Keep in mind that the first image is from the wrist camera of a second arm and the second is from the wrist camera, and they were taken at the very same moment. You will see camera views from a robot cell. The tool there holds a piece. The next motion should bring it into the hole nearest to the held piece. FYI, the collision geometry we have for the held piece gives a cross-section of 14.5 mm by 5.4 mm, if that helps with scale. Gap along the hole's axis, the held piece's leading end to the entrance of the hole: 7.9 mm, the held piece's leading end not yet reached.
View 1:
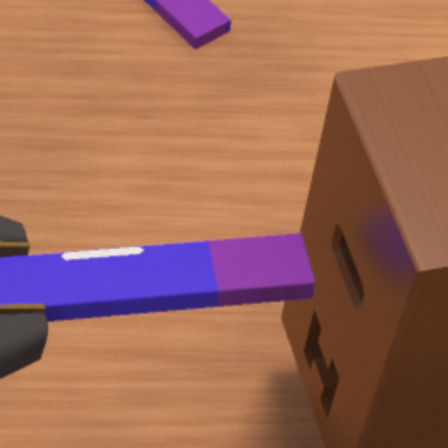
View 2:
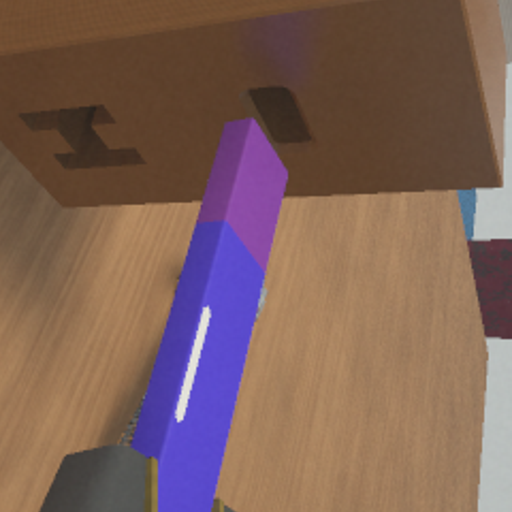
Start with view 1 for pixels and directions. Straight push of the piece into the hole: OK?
Not yet. Swing the piece's tail end 4.8° toward the bottom of the picture and 3.5° toward the viewer, pivoting on its tip. Roll it 6.9° clockwise, as seen from its tail end. Shift the piece 0.19 cm toward the bottom of the picture and 0.31 cm toward the viewer. Then push it straight in.
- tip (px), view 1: (306, 265)
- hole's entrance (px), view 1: (347, 267)
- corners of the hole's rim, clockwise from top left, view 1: (338, 227), (362, 289), (356, 308), (333, 246)
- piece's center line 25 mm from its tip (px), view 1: (190, 275)
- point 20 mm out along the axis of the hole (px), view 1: (257, 283)
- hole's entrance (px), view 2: (279, 122)
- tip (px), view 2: (257, 149)
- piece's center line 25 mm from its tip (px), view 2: (224, 275)
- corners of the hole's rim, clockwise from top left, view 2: (244, 94), (285, 90), (312, 147), (274, 150)
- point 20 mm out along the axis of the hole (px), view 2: (261, 221)
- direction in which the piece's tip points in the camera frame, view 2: [0.26, -0.79, 0.55]
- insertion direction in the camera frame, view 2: [0.22, -0.85, 0.47]
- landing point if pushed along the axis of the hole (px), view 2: (264, 111)
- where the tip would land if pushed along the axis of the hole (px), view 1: (341, 259)
